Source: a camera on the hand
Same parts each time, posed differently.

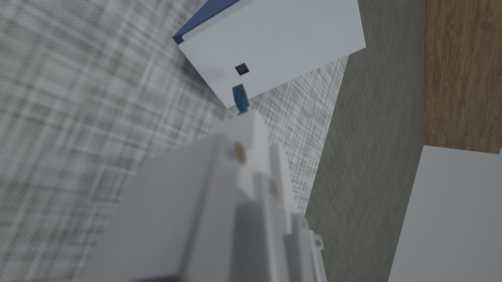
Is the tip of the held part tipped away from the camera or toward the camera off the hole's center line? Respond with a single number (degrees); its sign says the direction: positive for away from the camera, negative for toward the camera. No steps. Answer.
8

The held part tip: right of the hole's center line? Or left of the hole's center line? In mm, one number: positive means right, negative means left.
-1.2

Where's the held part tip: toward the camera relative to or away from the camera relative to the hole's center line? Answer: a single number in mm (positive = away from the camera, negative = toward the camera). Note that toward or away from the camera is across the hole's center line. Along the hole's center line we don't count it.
-0.1
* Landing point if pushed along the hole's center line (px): (239, 69)

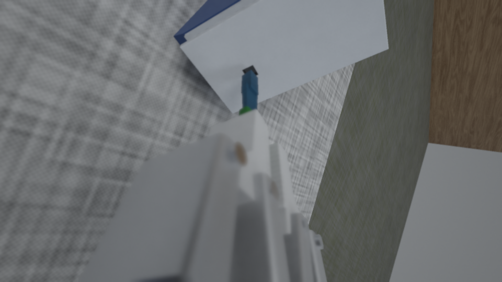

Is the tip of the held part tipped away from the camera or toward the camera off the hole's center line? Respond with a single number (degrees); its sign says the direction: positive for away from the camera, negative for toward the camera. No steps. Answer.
0

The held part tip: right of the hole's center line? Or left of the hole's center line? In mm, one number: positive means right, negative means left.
-0.2

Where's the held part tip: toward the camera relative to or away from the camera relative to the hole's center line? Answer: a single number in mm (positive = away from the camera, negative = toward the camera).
-2.2
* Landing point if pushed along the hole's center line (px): (250, 68)

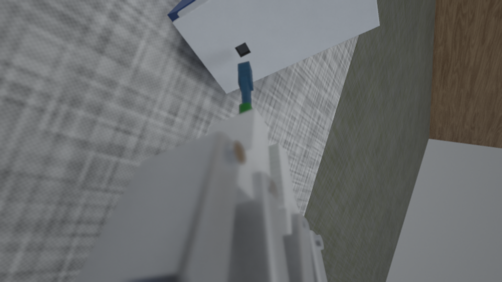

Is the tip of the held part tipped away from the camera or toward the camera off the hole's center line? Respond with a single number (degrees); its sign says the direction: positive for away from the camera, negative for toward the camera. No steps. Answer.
-5

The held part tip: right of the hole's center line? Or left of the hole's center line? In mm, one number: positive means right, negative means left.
1.4

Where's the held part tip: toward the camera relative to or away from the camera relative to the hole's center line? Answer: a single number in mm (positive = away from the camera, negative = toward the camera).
-0.8
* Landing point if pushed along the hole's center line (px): (245, 48)

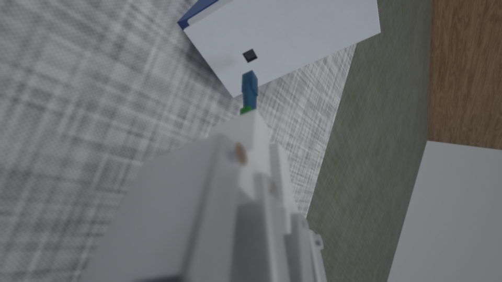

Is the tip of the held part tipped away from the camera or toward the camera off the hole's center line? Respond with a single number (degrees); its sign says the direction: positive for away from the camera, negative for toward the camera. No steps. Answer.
0

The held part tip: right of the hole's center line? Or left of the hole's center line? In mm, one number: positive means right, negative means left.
0.0

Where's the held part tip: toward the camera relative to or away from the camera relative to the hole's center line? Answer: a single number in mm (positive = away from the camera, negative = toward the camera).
0.0
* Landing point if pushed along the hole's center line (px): (250, 55)

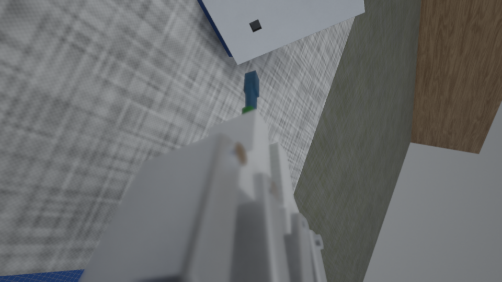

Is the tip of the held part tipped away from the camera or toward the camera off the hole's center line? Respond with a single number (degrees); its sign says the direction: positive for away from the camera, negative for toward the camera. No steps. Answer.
0

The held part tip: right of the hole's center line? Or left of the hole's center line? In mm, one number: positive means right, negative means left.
-1.8

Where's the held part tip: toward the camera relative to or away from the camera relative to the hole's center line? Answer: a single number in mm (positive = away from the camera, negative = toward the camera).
1.0
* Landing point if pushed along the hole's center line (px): (252, 27)

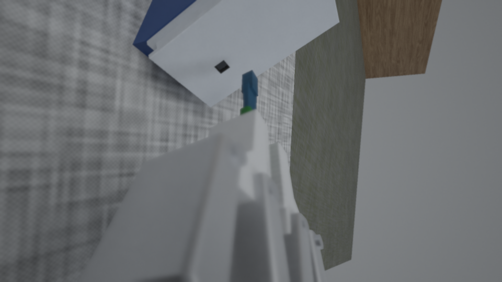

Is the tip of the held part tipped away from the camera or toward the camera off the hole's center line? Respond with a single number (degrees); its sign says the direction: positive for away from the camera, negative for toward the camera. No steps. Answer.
13

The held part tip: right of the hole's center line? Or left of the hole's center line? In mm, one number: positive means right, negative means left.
10.8

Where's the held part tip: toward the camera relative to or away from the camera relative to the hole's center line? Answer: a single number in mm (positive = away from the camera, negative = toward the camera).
-1.5
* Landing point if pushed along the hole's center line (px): (240, 56)

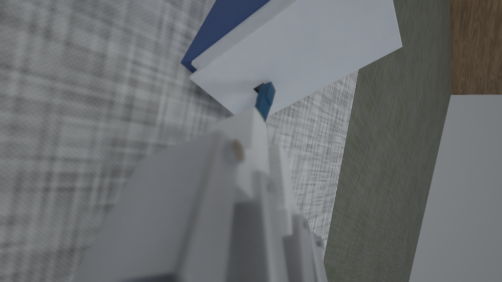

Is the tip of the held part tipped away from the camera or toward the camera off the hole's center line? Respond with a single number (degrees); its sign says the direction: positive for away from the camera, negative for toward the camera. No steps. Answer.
15

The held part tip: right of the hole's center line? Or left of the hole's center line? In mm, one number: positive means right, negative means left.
3.7

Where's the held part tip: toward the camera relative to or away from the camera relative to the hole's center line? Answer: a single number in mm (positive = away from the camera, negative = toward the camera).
-1.8
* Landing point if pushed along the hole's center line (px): (268, 85)

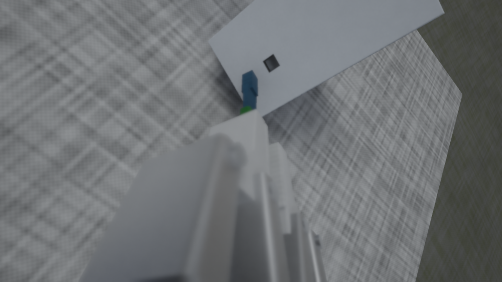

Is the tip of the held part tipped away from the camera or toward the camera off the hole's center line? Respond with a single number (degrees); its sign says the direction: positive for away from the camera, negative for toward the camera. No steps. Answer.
15

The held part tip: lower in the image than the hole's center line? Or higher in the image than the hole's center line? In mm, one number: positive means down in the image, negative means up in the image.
3.6

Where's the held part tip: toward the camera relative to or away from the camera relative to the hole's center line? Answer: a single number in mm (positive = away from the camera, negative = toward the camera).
10.2
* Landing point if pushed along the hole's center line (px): (252, 75)
